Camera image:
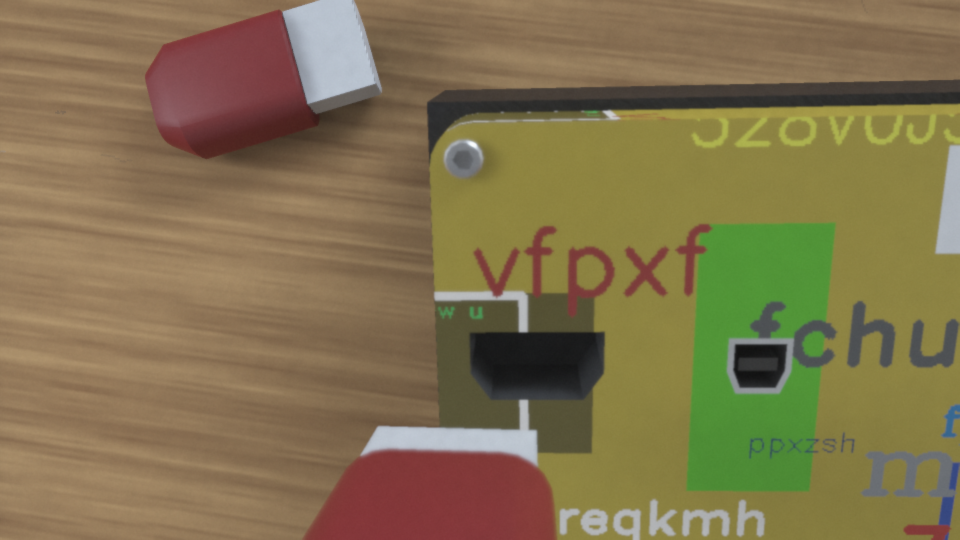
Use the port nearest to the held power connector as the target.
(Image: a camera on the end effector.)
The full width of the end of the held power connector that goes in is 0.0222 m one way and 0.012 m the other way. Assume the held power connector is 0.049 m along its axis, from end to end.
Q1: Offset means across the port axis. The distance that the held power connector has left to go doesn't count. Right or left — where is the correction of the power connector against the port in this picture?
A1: Right

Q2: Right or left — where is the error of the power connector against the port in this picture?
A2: Left

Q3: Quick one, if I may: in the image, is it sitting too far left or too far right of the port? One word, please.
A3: left

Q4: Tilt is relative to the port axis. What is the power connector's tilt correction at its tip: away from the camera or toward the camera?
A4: The tip needs 9.1° toward the camera.

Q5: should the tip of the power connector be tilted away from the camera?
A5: no

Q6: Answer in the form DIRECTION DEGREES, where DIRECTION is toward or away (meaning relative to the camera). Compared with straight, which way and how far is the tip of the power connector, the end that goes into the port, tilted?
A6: away 9.1

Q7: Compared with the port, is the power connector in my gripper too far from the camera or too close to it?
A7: It's too far from the camera.

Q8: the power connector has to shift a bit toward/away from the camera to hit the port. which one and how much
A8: toward, 5.8 mm
